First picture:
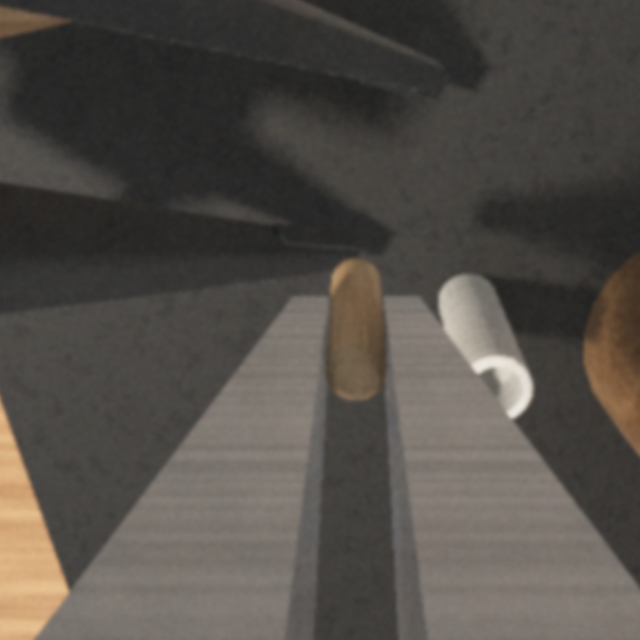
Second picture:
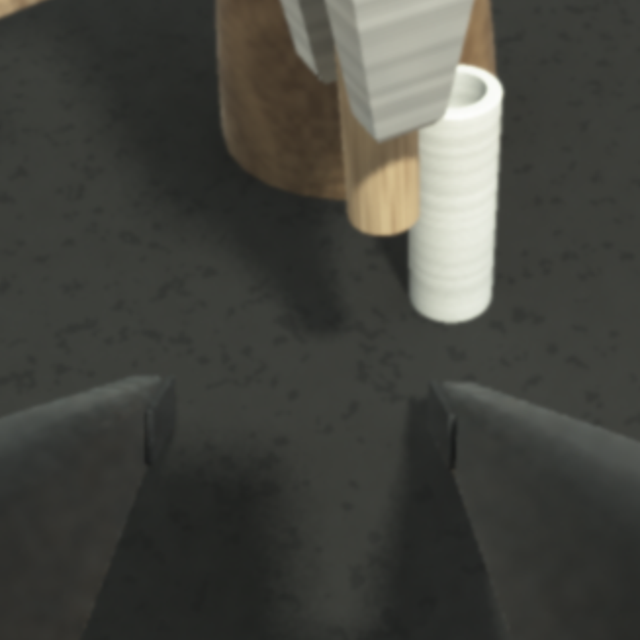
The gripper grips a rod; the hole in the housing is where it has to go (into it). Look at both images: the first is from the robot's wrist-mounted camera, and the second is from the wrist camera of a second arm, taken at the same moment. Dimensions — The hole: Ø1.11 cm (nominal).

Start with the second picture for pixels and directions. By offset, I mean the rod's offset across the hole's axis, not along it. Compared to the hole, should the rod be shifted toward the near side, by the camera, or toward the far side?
Toward the far side, 39.2 mm.

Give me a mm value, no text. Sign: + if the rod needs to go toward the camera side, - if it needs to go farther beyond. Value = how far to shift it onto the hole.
-39.2

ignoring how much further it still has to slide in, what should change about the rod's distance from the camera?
make it farther

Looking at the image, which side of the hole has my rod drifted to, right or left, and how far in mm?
Left, 10.1 mm
